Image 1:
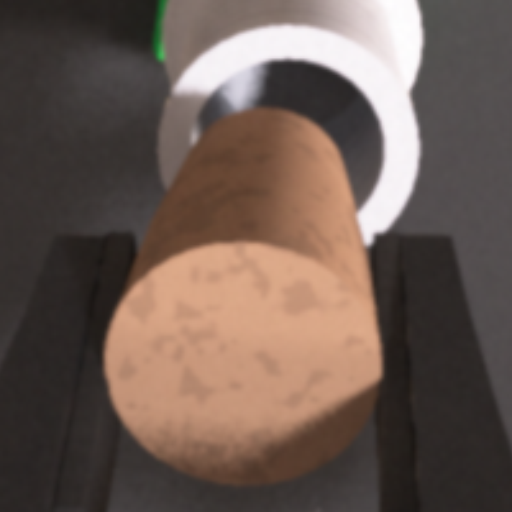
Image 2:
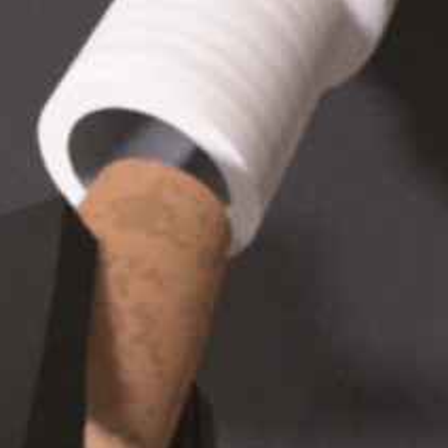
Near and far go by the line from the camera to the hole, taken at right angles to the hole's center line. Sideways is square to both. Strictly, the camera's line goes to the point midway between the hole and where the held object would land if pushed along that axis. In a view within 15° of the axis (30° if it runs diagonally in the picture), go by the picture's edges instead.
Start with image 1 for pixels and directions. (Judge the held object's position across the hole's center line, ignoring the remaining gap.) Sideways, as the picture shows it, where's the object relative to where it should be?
Too far left
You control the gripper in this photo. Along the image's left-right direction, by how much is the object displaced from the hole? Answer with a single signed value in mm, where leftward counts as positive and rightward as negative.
+2 mm
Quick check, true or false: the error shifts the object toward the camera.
False
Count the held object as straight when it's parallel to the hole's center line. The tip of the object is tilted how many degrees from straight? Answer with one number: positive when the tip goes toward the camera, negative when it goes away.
+2.2°
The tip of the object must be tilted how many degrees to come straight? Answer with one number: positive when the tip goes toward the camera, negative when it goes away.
-2.2°
